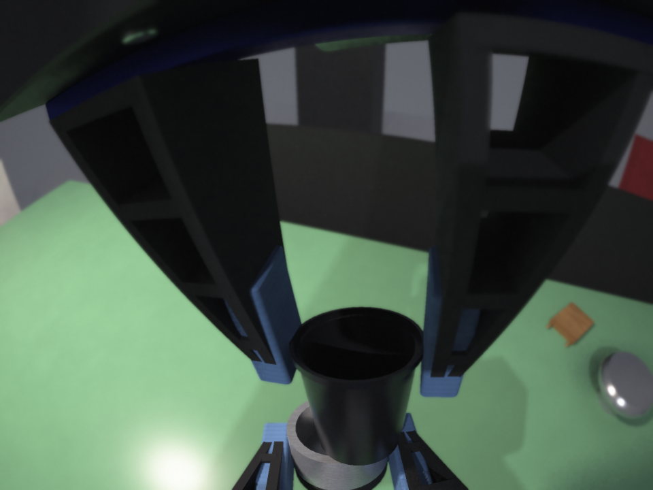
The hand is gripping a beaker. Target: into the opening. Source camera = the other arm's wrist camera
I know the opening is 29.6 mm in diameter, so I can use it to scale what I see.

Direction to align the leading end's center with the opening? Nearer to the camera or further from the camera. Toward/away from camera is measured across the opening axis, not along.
Further

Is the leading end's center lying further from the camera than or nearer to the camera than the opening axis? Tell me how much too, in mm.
Nearer, 6.9 mm

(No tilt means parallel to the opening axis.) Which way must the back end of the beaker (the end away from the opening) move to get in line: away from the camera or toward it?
Away from the camera

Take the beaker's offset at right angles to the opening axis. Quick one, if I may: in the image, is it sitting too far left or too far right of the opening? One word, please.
right

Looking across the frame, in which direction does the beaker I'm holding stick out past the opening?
To the right.
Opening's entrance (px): (338, 424)
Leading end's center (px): (359, 433)
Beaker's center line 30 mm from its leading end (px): (357, 364)
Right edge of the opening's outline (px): (380, 421)
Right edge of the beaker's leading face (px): (399, 430)
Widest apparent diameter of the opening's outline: 86 px
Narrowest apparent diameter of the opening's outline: 58 px
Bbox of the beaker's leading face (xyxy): [319, 406, 400, 465]
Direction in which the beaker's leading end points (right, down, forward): [0.07, 0.96, 0.29]
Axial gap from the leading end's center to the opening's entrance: 1.8 mm
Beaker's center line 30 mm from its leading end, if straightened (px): (357, 360)
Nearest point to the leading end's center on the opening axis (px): (337, 420)
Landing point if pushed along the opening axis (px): (359, 437)
